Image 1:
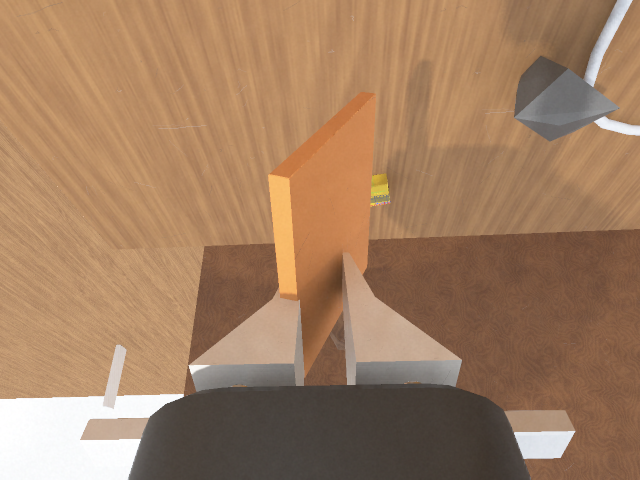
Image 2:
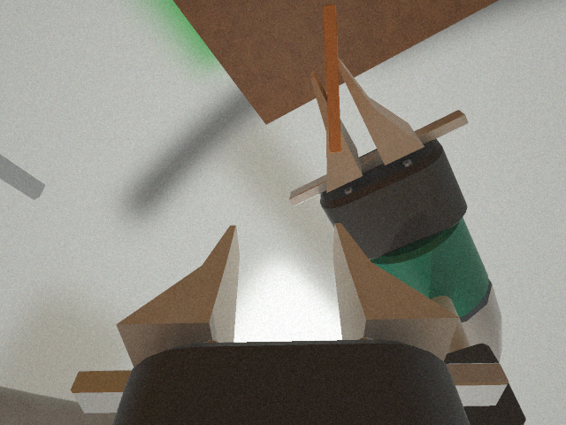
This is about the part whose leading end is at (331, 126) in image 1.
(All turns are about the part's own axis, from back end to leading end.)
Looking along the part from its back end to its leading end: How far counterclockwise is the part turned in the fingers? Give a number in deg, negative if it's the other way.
+24
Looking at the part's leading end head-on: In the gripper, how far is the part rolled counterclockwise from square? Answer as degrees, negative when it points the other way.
-24
